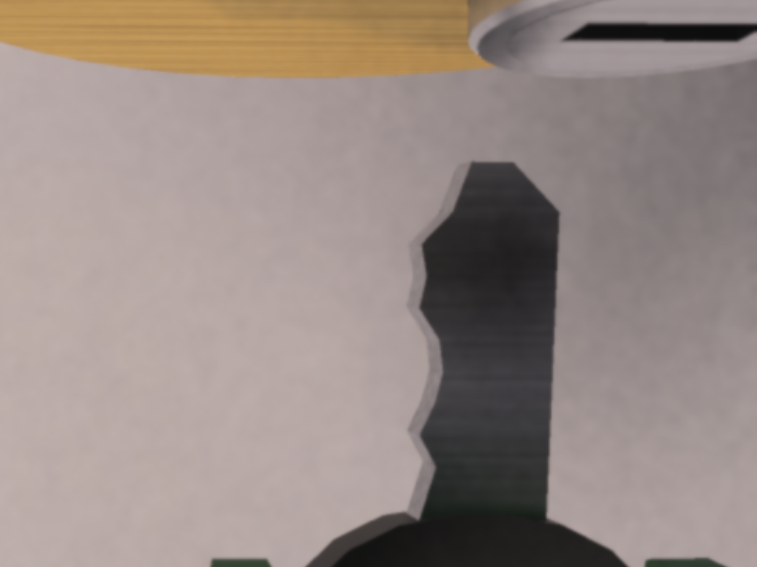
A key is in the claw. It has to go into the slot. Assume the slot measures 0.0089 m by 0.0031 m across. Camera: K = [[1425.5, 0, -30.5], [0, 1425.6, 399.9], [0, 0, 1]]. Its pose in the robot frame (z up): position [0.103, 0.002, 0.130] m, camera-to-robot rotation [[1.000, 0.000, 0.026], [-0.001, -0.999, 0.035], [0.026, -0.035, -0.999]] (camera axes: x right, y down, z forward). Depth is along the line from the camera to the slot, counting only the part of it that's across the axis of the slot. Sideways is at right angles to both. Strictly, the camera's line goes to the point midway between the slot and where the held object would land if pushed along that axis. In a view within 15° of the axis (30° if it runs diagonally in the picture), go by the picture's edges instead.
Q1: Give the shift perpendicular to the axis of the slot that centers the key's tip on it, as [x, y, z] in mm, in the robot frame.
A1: [1.9, 0.0, 17.9]
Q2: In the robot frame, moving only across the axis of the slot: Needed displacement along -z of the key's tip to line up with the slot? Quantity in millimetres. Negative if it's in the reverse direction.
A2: -17.9
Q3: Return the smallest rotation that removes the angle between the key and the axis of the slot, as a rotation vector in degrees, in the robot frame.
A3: [-8, 0, 0]
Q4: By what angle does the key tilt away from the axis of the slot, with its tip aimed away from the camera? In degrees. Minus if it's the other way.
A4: -7
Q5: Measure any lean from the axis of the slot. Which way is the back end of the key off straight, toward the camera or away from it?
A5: Away from the camera, by 7°.
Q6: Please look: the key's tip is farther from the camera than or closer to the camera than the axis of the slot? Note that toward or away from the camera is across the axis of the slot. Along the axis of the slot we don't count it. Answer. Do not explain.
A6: farther
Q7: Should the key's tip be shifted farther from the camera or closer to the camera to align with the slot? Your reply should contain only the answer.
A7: closer
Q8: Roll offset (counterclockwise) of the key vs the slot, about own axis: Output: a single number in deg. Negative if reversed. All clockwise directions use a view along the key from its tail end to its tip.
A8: 1
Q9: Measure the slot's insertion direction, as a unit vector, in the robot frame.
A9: [0.00, 1.00, 0.00]
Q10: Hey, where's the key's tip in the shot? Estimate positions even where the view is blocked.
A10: x=484, y=163
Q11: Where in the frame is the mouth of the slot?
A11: x=664, y=31
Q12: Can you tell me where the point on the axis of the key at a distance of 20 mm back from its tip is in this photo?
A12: x=472, y=486
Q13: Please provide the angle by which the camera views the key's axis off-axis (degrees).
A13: 86°
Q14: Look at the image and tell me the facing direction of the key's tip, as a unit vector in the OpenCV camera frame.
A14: [0.00, -1.00, -0.10]
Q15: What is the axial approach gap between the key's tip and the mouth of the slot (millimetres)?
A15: 2.8 mm
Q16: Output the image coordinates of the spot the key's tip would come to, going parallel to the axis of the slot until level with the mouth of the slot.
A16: x=484, y=117
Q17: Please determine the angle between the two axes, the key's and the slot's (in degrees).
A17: 8°
